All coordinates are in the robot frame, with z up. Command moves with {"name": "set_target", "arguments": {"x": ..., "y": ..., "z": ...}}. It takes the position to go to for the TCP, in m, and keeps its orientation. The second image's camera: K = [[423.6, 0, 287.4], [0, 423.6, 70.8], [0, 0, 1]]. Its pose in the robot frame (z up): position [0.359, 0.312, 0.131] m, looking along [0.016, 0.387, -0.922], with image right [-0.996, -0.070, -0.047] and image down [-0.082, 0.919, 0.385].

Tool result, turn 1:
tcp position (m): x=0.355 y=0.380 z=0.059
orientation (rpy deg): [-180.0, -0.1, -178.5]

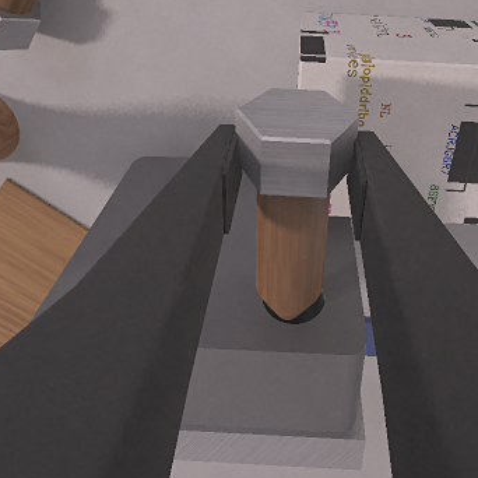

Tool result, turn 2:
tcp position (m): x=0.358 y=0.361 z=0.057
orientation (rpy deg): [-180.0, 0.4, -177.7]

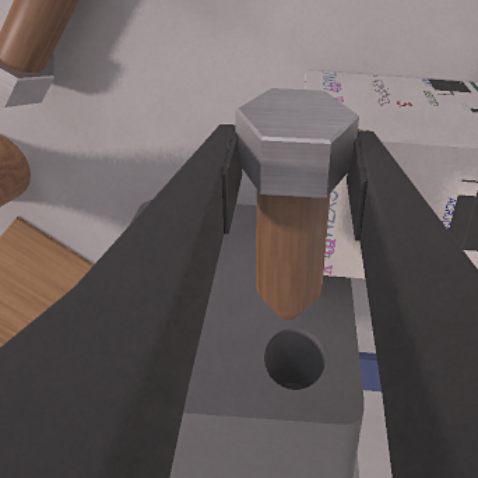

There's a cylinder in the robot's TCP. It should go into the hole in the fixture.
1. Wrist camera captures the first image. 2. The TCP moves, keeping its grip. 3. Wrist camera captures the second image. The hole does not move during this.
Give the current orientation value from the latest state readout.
[-180.0, 0.4, -177.7]
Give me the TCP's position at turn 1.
x=0.355 y=0.380 z=0.059
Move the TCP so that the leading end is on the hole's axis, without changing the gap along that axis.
{"name": "set_target", "arguments": {"x": 0.356, "y": 0.361, "z": 0.055}}
